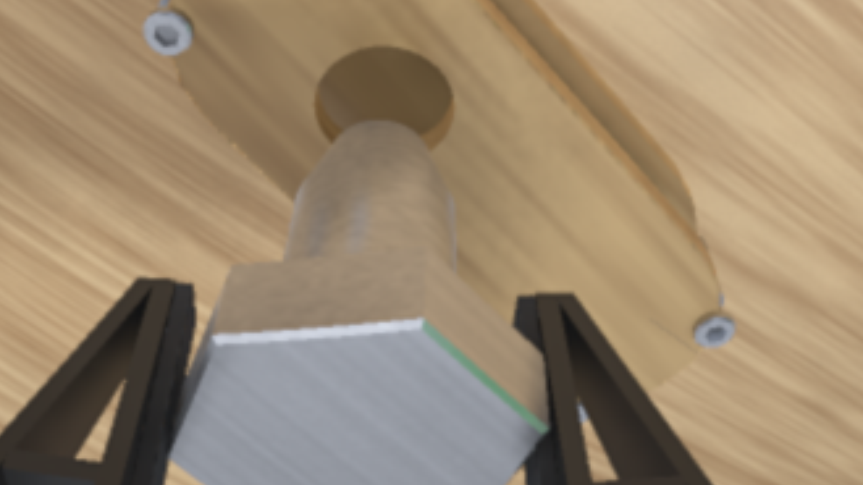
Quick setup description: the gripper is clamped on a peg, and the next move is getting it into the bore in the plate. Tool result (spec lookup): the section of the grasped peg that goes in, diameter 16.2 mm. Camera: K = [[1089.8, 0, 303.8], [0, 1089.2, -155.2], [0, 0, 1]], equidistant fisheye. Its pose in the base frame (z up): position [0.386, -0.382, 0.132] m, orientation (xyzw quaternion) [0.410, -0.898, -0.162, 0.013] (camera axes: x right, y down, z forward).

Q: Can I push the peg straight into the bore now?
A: Yes. It's lined up and straight, so push it straight in.

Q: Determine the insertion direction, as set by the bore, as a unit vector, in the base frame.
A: [0.00, 0.00, -1.00]

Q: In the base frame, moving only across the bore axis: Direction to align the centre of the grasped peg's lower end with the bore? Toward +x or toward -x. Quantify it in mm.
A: 0.0 mm

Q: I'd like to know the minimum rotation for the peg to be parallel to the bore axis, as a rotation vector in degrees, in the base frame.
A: [0, 0, 0]
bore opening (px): [384, 107]
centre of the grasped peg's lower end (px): [379, 162]
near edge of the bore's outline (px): [389, 46]
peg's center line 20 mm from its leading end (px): [368, 281]
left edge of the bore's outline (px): [314, 101]
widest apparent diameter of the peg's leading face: 101 px
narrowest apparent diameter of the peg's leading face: 82 px
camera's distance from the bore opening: 12.9 cm
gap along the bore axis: 11.6 mm
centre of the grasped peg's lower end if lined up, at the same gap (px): [379, 162]
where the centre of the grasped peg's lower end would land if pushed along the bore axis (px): [384, 107]
